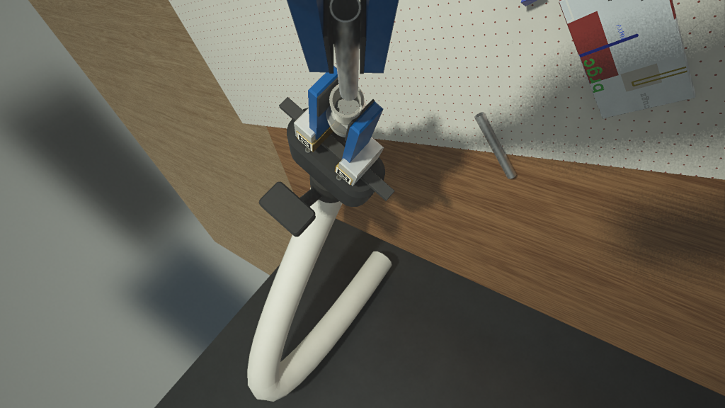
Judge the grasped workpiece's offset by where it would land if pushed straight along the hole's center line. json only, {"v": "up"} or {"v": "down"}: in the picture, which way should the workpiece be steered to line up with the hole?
{"v": "down"}

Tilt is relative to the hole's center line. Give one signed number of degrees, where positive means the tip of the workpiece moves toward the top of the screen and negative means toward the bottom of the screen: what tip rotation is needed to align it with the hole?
8.2

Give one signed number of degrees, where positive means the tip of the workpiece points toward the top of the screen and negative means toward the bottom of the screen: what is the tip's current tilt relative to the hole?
-8.2

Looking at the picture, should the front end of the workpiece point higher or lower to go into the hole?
higher

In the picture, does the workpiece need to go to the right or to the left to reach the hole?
It needs to go to the left.

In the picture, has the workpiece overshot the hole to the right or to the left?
It has overshot to the right.
